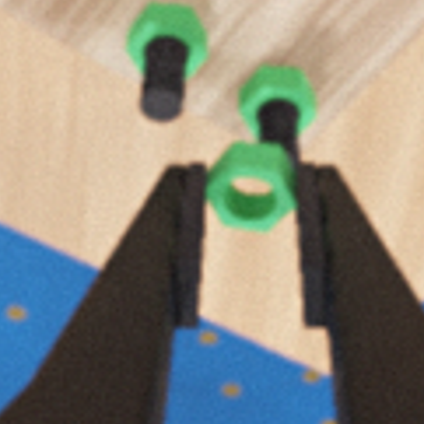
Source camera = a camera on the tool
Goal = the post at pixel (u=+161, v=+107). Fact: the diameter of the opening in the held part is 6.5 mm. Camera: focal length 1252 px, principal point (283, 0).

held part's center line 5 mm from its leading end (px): (249, 199)
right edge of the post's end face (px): (184, 108)
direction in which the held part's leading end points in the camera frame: [0.09, -0.52, 0.85]
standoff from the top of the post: 10.2 mm
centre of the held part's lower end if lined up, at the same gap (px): (156, 162)
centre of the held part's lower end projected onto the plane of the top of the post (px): (254, 117)
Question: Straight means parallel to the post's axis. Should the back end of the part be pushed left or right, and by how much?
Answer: Right, 6°
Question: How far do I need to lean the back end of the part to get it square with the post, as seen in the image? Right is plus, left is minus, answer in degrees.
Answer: 6°
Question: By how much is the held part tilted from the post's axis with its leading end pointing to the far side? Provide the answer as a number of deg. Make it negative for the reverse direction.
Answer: 4
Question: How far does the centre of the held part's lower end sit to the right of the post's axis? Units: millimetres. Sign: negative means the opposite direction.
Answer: 11.8
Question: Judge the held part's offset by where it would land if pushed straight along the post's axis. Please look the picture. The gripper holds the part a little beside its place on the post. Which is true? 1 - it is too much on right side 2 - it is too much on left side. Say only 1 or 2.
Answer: 1
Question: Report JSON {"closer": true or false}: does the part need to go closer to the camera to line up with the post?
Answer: {"closer": true}
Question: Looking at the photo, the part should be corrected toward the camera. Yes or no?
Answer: Yes
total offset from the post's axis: 11.8 mm
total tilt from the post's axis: 7°
